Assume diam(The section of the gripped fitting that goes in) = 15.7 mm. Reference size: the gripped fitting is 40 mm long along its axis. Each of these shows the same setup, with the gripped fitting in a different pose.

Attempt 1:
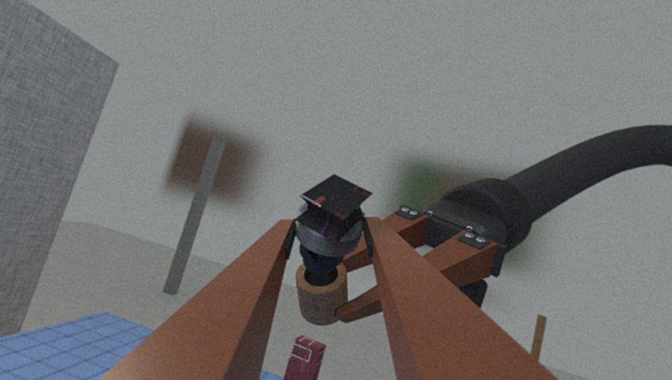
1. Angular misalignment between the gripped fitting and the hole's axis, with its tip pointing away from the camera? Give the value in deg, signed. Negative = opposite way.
3
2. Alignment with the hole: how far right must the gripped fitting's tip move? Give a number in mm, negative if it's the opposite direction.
0.8
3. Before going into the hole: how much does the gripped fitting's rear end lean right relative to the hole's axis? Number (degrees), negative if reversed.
16
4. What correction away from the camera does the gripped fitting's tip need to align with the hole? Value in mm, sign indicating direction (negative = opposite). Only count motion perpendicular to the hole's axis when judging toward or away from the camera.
6.6
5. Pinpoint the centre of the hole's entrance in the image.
[321, 273]
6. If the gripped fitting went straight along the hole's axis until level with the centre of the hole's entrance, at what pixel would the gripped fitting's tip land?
[320, 283]

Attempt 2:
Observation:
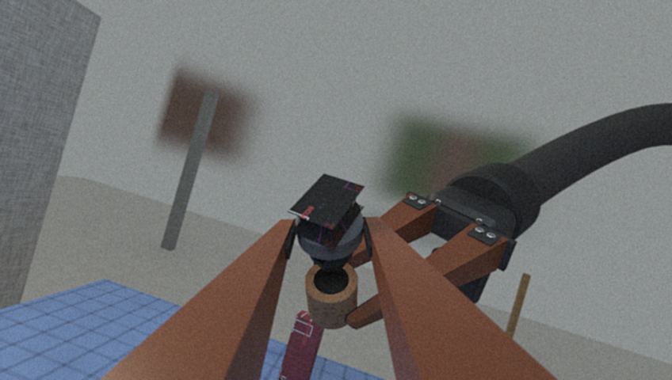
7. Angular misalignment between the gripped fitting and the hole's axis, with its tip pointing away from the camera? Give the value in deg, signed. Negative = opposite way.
2
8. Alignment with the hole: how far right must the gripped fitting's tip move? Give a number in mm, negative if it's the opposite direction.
-0.8
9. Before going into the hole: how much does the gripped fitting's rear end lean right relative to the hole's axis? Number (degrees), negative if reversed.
-1
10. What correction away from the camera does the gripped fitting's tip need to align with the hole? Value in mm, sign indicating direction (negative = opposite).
-3.6
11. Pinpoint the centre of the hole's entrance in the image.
[331, 279]
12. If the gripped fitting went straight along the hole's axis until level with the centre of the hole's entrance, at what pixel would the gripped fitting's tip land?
[332, 273]

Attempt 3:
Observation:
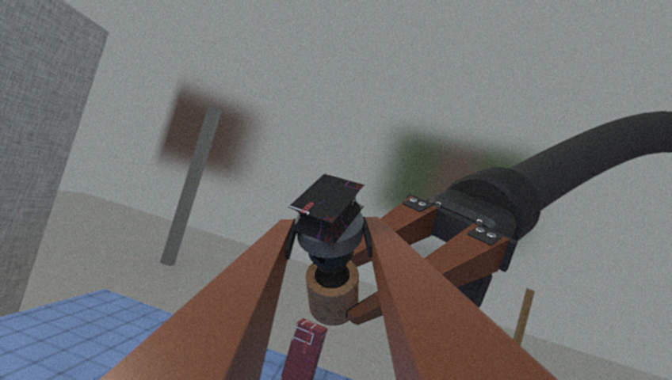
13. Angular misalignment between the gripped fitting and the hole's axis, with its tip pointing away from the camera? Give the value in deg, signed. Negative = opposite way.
0
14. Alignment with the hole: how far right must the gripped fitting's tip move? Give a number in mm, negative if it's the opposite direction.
0.0
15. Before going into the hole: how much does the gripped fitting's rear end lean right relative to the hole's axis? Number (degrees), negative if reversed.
0
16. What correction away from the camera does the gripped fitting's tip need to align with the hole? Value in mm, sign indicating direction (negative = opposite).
0.5
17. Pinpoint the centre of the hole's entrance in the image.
[332, 274]
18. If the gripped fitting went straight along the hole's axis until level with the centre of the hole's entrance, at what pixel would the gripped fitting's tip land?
[332, 274]

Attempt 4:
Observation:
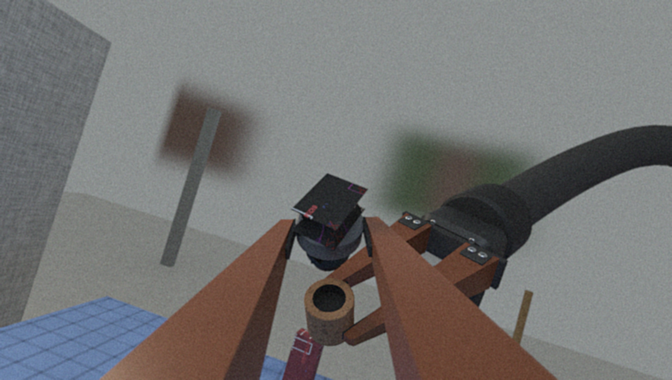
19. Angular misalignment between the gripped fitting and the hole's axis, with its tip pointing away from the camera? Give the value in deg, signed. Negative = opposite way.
6
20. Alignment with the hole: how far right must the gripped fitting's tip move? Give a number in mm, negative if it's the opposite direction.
-0.3
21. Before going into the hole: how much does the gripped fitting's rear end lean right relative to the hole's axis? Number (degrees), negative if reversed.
4
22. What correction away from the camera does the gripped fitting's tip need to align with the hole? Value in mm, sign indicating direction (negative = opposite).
-2.6
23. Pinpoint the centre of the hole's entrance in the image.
[329, 297]
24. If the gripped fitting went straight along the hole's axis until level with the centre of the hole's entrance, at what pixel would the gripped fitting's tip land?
[329, 293]

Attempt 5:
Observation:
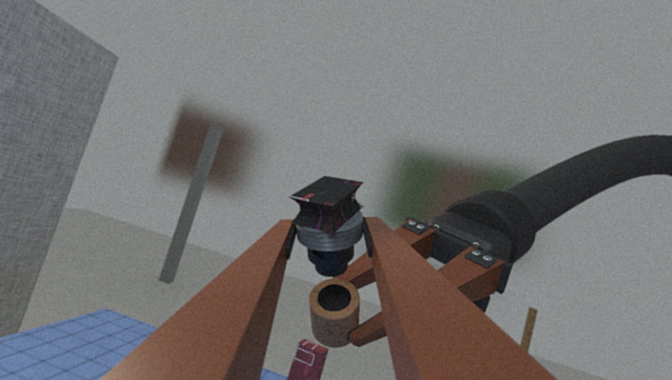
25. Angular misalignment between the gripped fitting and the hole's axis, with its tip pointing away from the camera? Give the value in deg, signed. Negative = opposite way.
-10
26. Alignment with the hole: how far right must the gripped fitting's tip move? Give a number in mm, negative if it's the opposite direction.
0.7
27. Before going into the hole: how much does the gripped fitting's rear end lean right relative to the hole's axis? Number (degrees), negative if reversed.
0
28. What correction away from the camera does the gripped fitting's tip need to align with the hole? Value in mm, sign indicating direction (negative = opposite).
4.7
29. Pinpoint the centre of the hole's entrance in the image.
[334, 297]
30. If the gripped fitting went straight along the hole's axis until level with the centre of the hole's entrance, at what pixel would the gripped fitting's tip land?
[333, 304]

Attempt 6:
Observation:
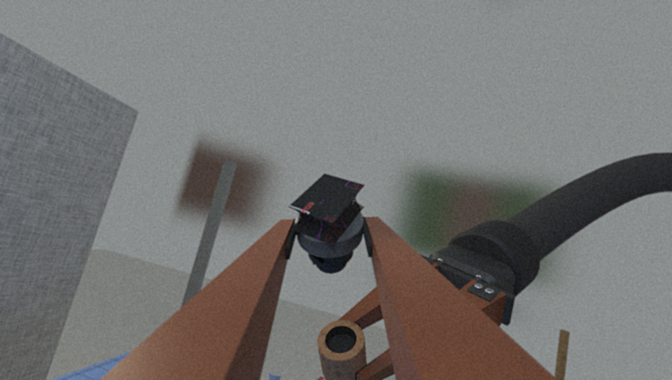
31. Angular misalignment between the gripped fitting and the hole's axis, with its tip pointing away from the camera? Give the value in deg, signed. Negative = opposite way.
8
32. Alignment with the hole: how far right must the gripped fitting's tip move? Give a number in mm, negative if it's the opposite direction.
-0.3
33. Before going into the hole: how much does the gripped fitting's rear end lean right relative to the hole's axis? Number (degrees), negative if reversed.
3
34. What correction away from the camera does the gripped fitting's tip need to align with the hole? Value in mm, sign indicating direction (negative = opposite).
0.0
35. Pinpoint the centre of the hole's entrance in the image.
[340, 338]
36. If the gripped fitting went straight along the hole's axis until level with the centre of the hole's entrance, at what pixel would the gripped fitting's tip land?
[341, 338]
